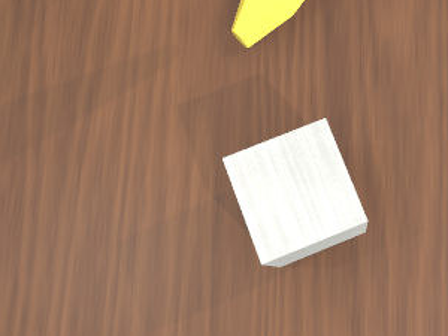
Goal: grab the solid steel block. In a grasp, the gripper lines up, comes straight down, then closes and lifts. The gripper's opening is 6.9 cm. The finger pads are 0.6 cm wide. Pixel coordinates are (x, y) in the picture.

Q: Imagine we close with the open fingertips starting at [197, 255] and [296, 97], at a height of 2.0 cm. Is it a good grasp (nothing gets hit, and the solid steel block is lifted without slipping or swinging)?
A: No.
